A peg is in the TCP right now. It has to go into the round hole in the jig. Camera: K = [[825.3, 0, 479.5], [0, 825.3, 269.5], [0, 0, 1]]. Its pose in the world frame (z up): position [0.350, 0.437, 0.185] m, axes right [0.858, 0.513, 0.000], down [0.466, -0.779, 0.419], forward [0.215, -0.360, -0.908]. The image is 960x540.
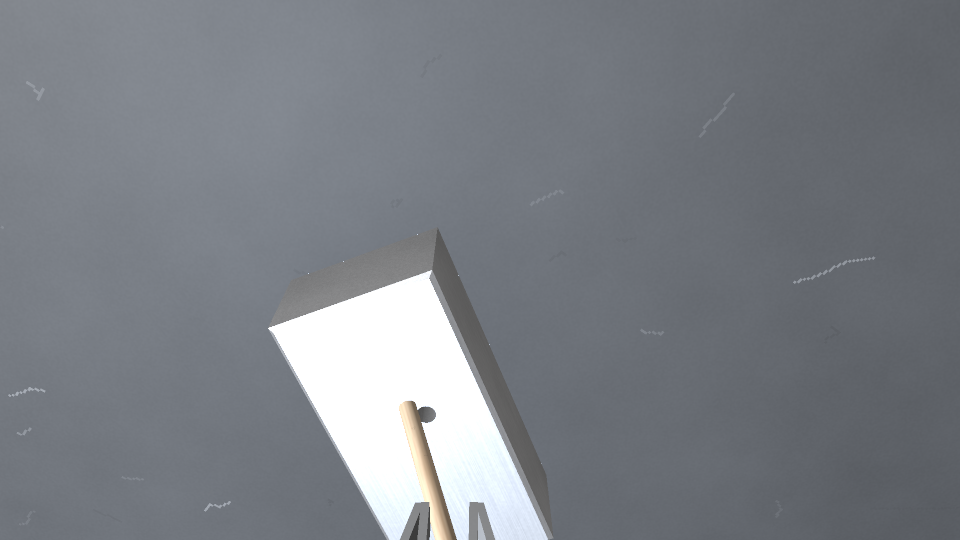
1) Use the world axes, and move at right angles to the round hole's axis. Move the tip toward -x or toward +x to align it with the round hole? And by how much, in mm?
5 mm +x
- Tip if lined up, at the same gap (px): [425, 421]
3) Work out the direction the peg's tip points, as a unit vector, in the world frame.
[-0.35, 0.05, -0.93]
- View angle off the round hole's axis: 35 deg
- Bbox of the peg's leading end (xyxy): [398, 400, 416, 413]
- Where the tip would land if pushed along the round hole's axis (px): [408, 400]
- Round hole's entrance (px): [426, 414]
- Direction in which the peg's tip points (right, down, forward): [-0.28, -0.60, 0.75]
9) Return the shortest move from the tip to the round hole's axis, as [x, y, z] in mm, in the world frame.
[5.4, -1.3, 0.0]
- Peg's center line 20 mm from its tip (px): [427, 476]
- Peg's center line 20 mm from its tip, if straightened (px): [399, 462]
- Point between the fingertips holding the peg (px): [449, 515]
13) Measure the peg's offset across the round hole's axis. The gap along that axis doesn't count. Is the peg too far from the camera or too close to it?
Too close to the camera, by 3 mm.
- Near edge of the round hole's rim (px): [427, 406]
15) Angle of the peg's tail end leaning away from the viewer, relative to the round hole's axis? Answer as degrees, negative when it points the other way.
11
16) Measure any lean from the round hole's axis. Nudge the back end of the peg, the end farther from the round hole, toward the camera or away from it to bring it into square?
Toward the camera
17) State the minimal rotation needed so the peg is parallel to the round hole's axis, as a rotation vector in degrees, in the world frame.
[-3, -21, 0]
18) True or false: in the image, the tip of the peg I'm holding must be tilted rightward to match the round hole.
True
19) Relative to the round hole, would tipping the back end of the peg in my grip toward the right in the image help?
No
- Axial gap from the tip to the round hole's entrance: 3 mm
